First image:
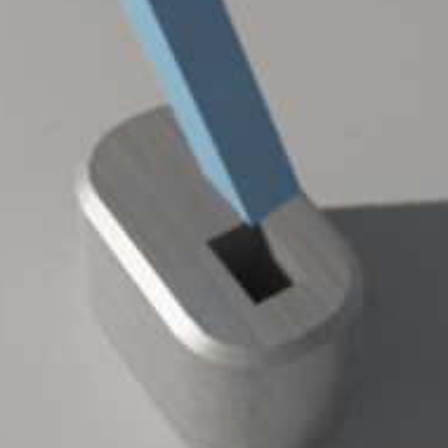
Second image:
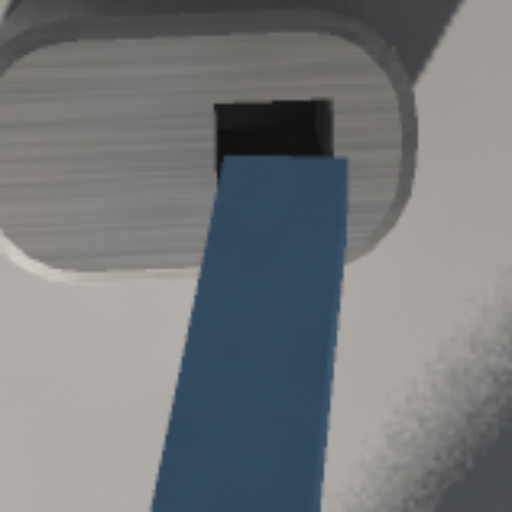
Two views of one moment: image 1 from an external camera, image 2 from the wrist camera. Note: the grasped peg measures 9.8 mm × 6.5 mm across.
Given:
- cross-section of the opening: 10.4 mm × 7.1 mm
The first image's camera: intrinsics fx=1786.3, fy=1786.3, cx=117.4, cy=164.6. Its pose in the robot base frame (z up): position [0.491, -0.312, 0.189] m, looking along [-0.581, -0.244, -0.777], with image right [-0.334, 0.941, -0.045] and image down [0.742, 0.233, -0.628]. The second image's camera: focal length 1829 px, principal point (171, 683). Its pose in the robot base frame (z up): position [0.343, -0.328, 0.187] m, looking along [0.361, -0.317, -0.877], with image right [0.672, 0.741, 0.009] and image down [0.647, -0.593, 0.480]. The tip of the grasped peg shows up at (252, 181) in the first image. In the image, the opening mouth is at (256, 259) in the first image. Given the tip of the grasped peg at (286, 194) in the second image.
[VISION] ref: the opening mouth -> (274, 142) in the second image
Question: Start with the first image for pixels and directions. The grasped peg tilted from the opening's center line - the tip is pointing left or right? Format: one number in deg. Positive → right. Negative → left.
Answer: 15.9

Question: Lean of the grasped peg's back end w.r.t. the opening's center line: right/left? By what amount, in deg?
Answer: 15.9° left

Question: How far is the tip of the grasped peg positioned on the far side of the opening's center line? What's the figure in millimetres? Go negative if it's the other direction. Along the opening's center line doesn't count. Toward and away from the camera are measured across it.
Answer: -1

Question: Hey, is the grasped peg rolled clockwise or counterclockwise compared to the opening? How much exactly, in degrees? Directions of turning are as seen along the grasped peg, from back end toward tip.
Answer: 0.0°

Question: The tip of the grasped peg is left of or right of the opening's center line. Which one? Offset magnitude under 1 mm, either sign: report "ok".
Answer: ok

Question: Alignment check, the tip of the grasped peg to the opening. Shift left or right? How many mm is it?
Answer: 1 mm right

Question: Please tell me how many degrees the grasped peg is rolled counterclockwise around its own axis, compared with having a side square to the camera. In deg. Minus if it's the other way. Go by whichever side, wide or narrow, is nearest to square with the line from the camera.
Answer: 14.4

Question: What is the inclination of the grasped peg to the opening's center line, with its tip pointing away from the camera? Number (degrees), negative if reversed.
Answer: 1.3

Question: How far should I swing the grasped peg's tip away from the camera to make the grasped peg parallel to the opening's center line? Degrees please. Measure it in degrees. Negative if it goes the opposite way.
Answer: -1.3
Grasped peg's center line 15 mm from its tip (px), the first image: (212, 93)
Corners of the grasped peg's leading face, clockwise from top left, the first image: (203, 172), (252, 138), (302, 191), (251, 226)
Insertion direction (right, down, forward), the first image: [0.05, 0.63, 0.78]
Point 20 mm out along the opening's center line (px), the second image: (290, 199)
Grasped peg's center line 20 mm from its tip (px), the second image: (266, 327)
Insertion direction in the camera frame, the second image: [-0.01, -0.48, 0.88]
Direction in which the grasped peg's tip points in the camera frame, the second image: [0.12, -0.68, 0.73]
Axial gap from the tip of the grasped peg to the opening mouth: 15 mm
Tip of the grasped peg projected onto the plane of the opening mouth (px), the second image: (275, 152)
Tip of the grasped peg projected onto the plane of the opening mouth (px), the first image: (250, 263)
